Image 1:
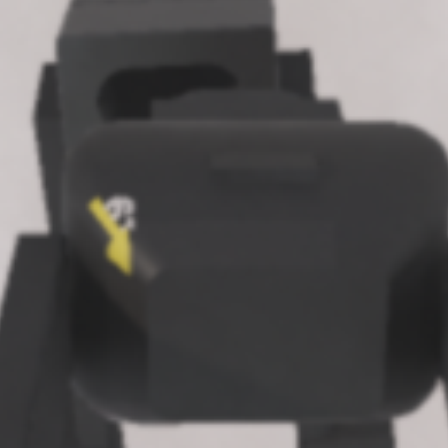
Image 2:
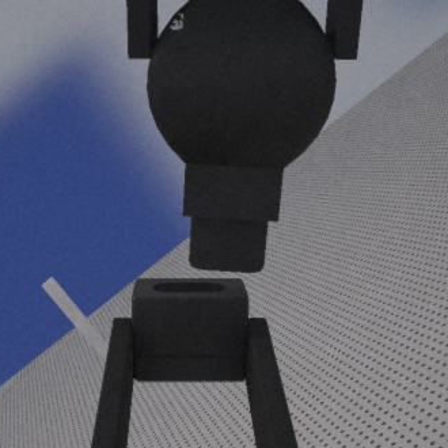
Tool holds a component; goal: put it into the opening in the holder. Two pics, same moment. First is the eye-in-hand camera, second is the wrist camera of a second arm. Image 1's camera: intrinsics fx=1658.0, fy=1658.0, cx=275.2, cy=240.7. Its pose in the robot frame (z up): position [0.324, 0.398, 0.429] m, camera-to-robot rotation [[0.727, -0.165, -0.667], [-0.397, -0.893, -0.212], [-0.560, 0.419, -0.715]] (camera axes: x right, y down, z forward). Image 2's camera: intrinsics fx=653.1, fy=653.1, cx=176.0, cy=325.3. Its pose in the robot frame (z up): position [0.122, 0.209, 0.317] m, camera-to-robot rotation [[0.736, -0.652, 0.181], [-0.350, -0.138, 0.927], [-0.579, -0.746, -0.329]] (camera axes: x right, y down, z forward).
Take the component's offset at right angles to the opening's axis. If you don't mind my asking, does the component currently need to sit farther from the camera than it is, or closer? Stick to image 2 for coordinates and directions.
farther
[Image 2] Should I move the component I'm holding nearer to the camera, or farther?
I should move it farther.
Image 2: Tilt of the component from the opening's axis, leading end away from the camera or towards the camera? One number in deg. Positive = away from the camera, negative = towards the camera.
1.4
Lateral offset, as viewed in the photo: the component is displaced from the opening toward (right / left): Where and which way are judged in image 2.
Right
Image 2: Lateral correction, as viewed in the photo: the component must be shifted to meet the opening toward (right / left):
Left
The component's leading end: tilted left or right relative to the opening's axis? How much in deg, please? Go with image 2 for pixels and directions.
2.6° left
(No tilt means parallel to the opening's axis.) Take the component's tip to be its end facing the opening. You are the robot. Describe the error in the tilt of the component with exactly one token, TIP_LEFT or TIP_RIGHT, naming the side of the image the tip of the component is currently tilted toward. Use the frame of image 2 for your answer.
TIP_LEFT
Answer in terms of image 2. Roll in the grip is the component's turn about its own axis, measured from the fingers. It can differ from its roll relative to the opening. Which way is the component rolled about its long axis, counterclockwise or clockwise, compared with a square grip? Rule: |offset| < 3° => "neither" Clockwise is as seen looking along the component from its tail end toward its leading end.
neither
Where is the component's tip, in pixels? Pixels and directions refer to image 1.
(239, 121)
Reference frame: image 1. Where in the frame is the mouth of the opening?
(170, 100)
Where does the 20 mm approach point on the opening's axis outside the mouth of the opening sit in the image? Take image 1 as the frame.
(163, 151)
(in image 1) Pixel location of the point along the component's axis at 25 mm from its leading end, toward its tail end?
(248, 195)
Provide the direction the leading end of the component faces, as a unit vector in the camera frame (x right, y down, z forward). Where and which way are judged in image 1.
[-0.06, -0.42, 0.90]
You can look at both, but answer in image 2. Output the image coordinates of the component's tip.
(226, 266)
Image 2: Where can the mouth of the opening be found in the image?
(189, 287)
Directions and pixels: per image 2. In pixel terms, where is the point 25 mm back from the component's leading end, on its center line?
(233, 170)
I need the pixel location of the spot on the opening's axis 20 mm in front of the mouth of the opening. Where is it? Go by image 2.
(190, 213)
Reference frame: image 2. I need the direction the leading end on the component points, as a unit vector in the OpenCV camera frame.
[-0.04, 0.94, 0.35]
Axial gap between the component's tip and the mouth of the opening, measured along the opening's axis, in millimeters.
6.0 mm
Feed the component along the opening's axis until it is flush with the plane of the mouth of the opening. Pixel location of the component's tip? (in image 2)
(225, 288)
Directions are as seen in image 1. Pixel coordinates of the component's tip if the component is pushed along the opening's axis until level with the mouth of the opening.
(239, 106)
